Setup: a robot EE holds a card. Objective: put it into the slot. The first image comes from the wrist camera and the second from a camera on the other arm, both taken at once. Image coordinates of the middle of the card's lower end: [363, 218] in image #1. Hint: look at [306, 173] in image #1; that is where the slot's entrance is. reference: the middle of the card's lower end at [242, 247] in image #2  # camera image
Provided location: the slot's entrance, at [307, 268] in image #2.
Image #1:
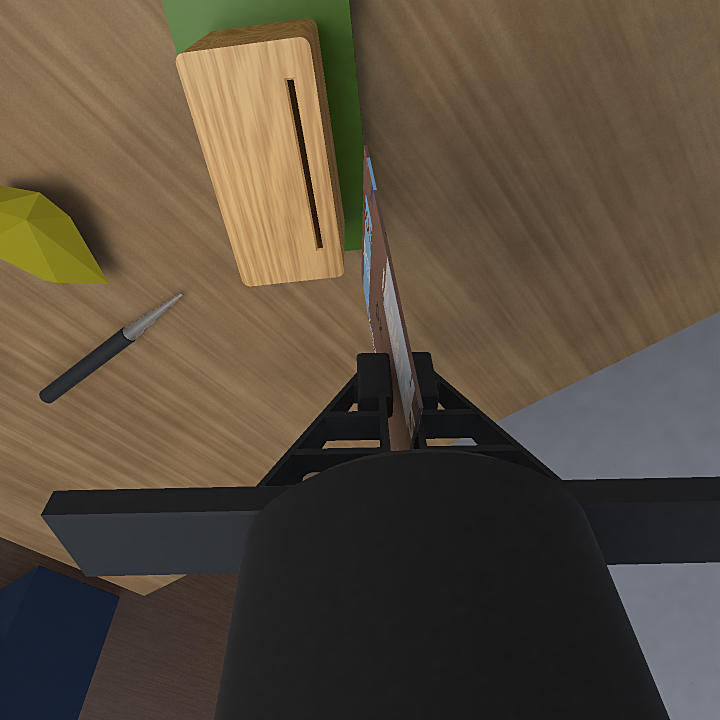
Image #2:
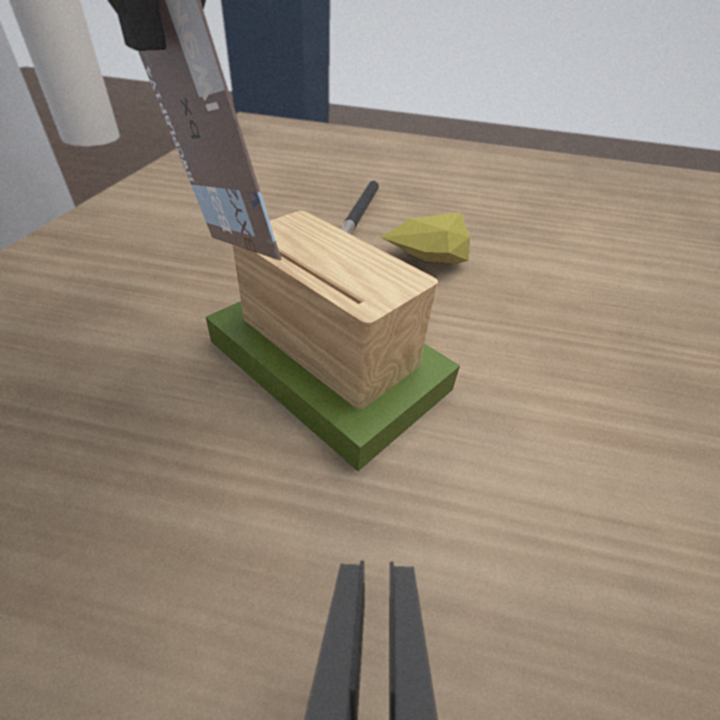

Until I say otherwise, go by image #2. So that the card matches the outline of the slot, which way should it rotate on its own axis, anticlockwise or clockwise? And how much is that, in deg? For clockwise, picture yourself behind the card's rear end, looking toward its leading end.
anticlockwise, 6 degrees
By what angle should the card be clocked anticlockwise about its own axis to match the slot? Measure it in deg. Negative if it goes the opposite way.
+6
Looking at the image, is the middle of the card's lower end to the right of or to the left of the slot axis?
left
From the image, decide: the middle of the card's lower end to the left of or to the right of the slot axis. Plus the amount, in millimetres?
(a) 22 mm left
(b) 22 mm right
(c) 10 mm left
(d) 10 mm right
a
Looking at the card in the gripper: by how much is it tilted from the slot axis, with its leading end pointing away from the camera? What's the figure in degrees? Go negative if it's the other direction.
-11
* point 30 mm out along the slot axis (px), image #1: [300, 212]
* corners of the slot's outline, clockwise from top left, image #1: [287, 82], [293, 81], [322, 247], [317, 248]
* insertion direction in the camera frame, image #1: [-0.02, -0.65, 0.76]
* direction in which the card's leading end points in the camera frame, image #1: [-0.12, -0.83, 0.55]
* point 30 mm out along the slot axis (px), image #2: [304, 186]
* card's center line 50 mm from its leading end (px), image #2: [181, 79]
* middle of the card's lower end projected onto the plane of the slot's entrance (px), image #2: [245, 269]
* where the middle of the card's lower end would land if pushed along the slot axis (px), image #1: [363, 207]
